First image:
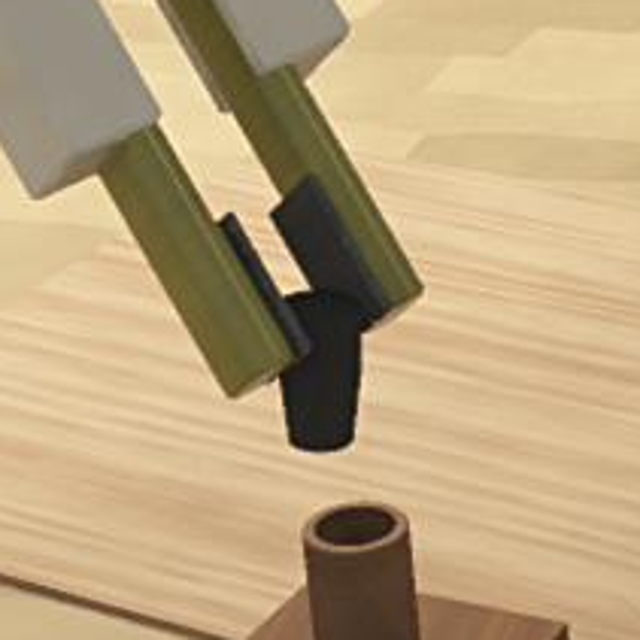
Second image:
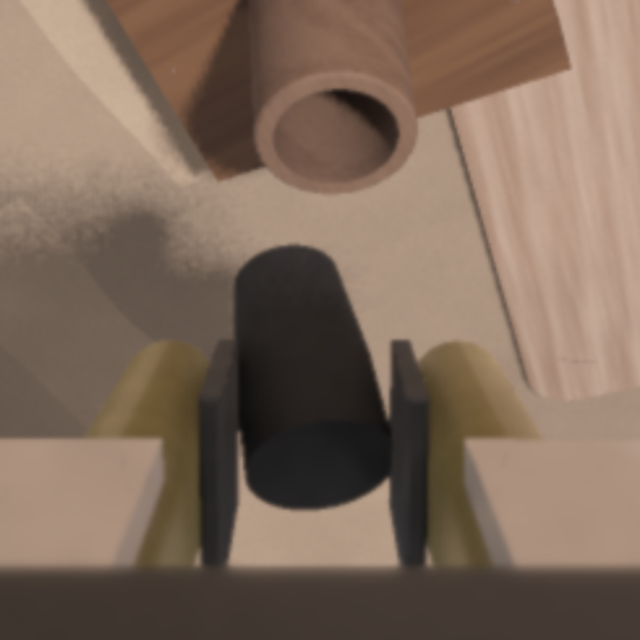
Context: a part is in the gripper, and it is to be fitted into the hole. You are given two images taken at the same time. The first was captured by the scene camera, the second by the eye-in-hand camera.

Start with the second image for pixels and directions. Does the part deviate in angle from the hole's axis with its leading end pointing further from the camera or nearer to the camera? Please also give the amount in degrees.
1 deg nearer
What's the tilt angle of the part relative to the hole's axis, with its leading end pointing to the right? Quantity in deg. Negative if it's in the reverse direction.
-6
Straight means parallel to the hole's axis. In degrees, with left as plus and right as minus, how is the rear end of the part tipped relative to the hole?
-6°
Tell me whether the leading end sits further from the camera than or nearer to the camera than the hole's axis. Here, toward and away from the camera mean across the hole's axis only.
Further
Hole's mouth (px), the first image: (355, 526)
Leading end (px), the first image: (321, 439)
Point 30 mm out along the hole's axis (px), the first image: (339, 377)
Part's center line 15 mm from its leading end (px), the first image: (319, 361)
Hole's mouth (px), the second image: (336, 137)
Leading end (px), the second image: (286, 281)
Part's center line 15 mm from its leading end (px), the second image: (306, 385)
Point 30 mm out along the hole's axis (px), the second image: (353, 327)
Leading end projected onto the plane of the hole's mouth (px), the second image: (279, 151)
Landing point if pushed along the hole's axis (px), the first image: (332, 543)
